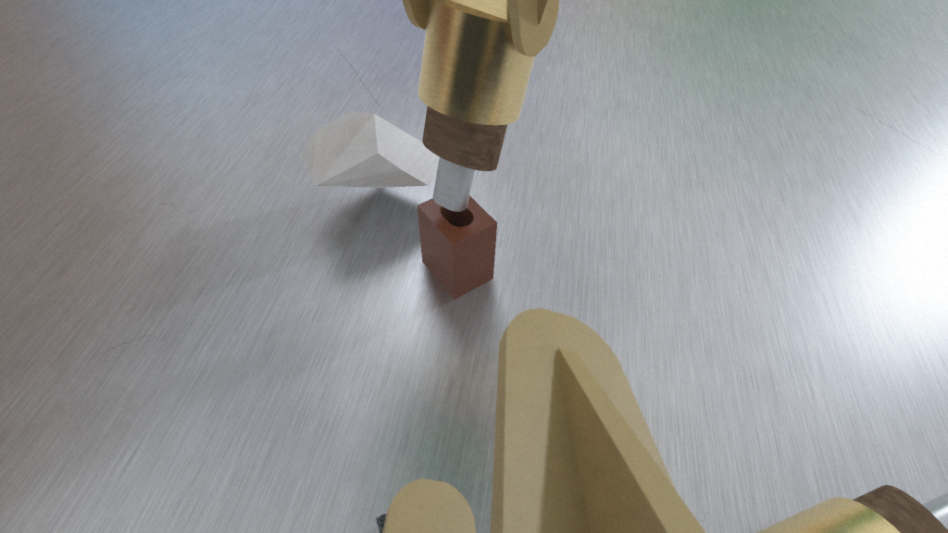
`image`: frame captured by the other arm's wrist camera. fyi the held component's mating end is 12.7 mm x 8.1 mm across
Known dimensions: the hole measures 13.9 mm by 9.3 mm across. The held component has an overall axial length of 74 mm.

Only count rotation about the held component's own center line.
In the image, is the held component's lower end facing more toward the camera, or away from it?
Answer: away
